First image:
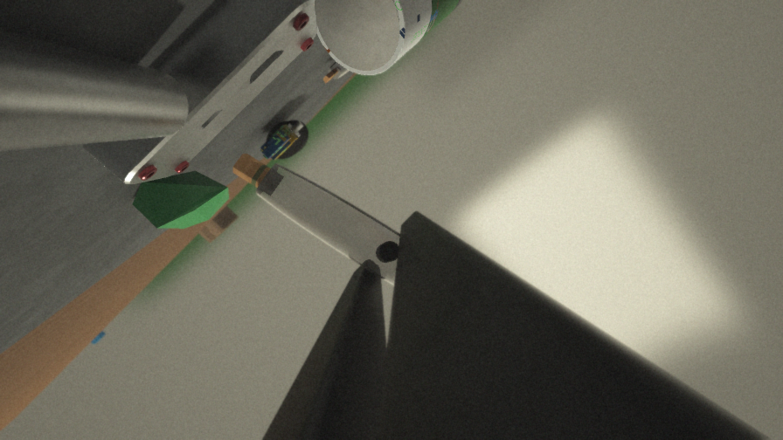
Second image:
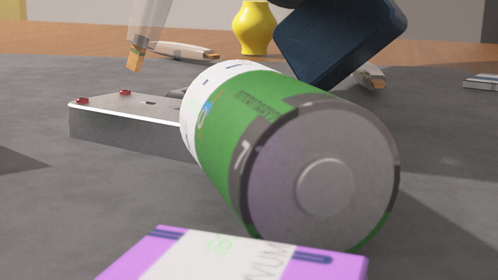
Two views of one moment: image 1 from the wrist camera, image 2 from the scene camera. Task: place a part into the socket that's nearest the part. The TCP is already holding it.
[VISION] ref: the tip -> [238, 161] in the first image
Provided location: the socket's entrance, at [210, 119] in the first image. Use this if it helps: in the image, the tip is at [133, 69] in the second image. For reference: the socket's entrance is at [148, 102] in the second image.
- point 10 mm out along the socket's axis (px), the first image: [240, 147]
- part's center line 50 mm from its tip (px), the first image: [391, 256]
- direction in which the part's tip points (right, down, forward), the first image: [-0.84, -0.53, -0.08]
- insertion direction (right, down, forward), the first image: [-0.67, -0.70, -0.25]
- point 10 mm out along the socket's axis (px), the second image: [147, 74]
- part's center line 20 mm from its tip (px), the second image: [149, 14]
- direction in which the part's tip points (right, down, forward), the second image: [-0.31, 0.92, 0.23]
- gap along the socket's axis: 11.8 mm
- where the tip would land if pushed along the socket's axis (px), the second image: [134, 102]
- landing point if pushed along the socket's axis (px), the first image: [204, 129]
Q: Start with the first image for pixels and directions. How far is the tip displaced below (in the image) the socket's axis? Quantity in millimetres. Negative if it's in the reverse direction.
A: 2.9
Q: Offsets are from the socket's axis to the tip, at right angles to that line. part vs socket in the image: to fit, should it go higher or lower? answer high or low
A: high
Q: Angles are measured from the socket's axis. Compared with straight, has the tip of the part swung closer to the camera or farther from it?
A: farther
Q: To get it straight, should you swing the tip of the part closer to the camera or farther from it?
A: closer
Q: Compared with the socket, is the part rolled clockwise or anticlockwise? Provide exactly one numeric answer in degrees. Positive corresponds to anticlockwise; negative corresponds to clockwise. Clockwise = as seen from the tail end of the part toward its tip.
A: -17
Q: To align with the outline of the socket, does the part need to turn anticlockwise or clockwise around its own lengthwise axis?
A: anticlockwise
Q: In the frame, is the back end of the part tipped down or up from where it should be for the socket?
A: up
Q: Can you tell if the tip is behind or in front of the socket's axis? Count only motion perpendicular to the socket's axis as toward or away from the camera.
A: behind
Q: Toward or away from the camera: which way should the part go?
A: Toward the camera
